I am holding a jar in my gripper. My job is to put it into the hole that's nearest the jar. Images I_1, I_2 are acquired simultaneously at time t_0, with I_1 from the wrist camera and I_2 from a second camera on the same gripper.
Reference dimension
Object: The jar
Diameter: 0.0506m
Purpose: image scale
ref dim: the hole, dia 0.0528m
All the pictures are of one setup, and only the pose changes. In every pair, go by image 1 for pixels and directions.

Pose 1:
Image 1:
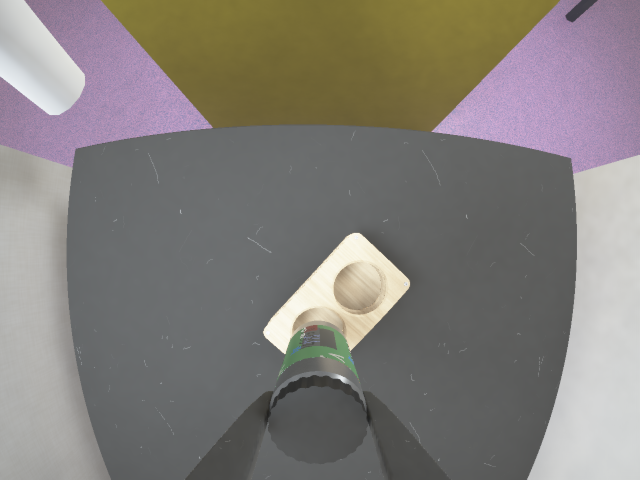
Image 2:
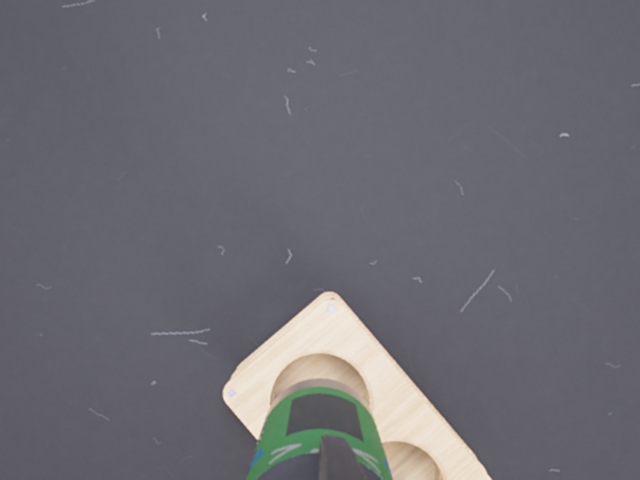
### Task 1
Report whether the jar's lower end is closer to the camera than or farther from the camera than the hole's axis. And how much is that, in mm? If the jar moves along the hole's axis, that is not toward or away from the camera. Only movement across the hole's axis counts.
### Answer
0 mm
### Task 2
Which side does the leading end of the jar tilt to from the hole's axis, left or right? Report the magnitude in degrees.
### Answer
0°
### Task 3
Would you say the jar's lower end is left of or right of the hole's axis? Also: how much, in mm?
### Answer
0 mm

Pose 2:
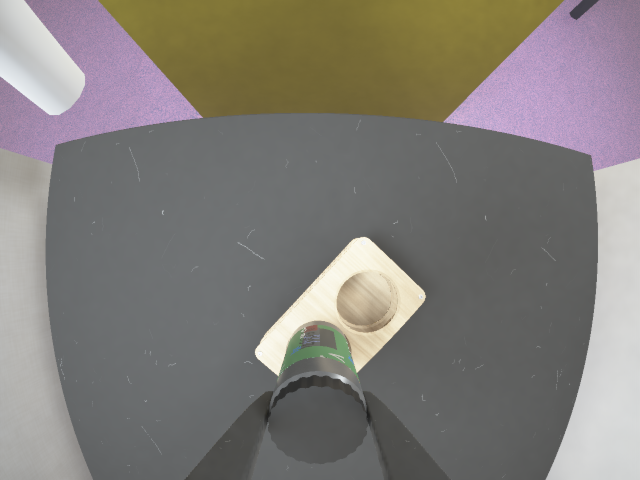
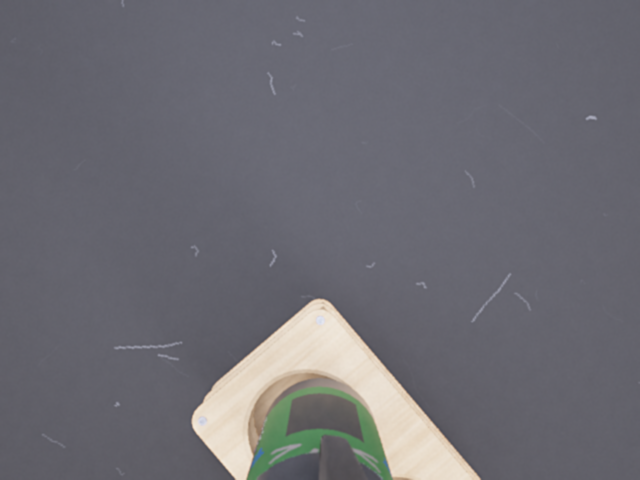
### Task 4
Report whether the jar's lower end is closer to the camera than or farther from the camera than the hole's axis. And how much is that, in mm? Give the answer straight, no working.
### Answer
Closer, 6 mm
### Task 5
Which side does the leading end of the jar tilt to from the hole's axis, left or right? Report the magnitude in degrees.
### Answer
0°
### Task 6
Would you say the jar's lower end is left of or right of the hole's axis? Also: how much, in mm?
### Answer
0 mm

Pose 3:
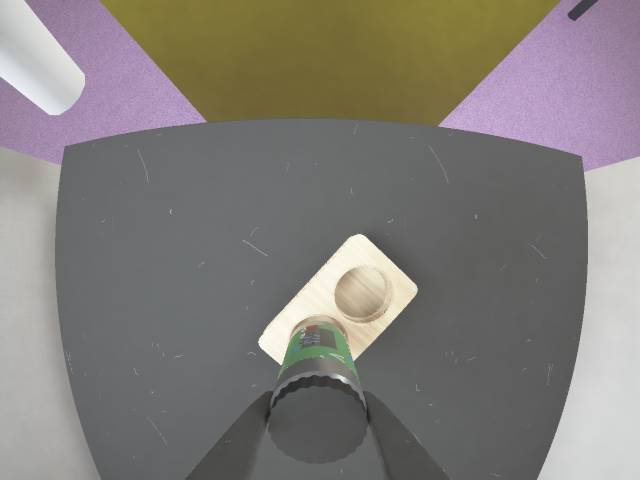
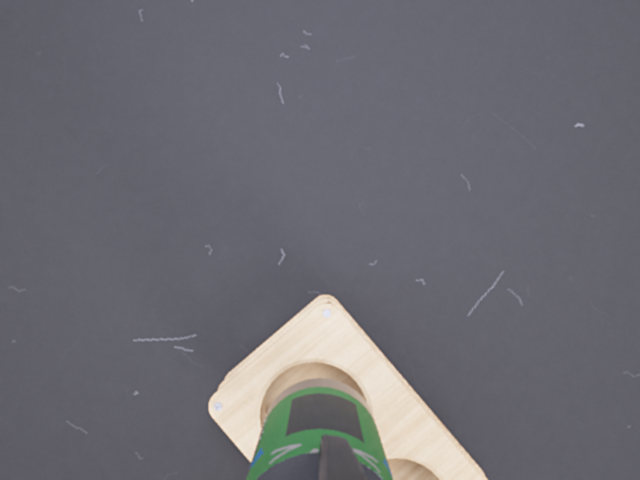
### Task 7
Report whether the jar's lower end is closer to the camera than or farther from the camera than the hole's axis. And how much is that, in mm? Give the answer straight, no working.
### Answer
Closer, 3 mm
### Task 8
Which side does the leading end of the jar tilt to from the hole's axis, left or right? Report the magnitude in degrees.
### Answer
0°
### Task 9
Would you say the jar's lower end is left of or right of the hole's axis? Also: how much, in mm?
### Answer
0 mm
